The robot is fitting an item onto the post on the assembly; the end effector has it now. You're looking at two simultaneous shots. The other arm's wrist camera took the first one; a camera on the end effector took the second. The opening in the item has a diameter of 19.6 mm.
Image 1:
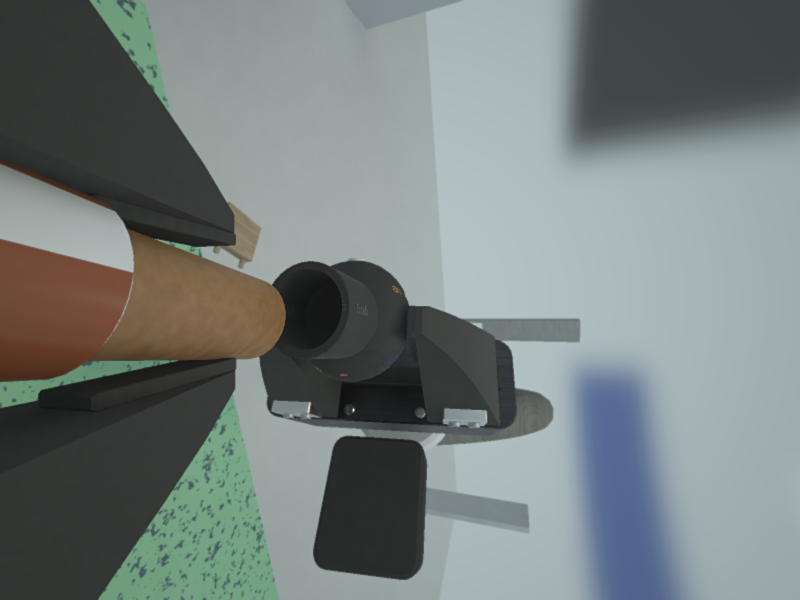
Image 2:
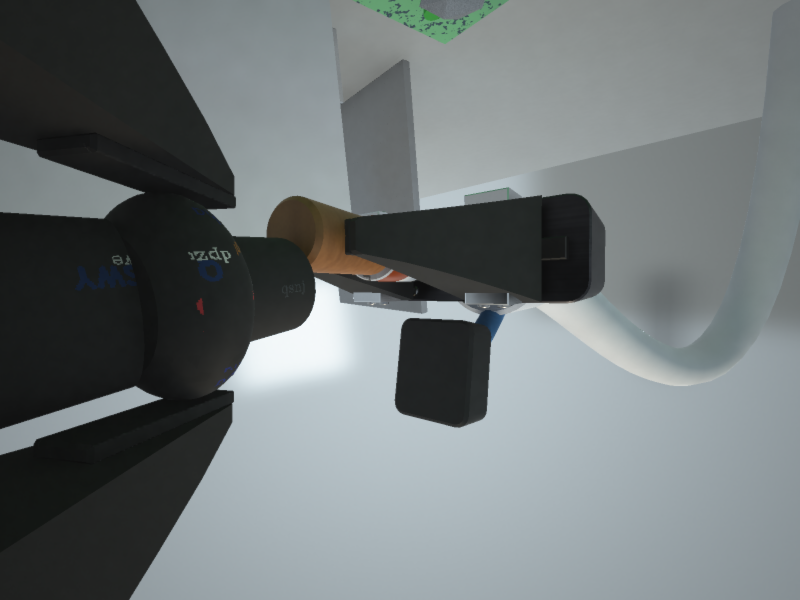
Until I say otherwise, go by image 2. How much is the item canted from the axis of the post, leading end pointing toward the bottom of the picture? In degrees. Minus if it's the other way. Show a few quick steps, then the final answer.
Leading end at [280, 284]
30 mm back along its center line: [148, 301]
If it were straight, that would be at [148, 285]
The difference has a component of 16.0 px toward the bottom of the picture
At about 5.69 px/mm, that's 16.0 / 5.69 = 2.8 mm
Its back end leans asin(2.8 / 30) = 5° that way, so its leading end points toward the top of the picture
So: -5
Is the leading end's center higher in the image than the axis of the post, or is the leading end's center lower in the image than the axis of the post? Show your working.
Leading end at [280, 284], post at [290, 233]
Gap along the axis ≈ 1.2 mm
Pushed straight on, it lands at [284, 284]
Its miss has a component of 51.9 px toward the bottom of the picture
Scale that way ≈ 3.94 px/mm
Offset = 51.9 / 3.94 = 13.2 mm
So: lower
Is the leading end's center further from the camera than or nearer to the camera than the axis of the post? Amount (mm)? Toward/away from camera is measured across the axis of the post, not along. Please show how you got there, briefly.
Image 2: leading end at [280, 284], post at [290, 233]
Image 1: leading end at [304, 309], post at [251, 318]
Let g be the gap along the axis, d the offset away from image 2's camera, and s the offset downward in image 2
s ≈ 13.2 mm
In image 2 it looks 0.7 mm out along the axis: 0.71 g + 0.7 d - 0.07 s = 0.7
In image 1 it looks -4.5 mm across the axis (down is positive): -0.96 d - 0.26 s = -4.5
Solving: g = 1.2 mm, d = 1.1 mm
So: further, 1.1 mm
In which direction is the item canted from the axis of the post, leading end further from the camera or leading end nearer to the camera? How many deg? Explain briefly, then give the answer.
If it were straight, the item would be seen about 46° from end-on
It's seen about 47° from end-on
Its back end leans 47 - 46 = 1° further from the camera, so its leading end points nearer to the camera
So: nearer, 1°
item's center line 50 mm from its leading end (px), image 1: [377, 325]
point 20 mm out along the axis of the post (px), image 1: [293, 326]
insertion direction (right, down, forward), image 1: [-0.19, -0.17, -0.97]
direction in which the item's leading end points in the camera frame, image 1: [-0.28, -0.15, -0.95]
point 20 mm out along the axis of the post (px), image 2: [215, 219]
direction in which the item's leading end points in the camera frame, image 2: [0.45, -0.14, 0.88]
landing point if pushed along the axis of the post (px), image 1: [302, 308]
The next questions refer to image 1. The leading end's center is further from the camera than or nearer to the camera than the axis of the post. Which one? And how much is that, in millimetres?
nearer, 12.2 mm
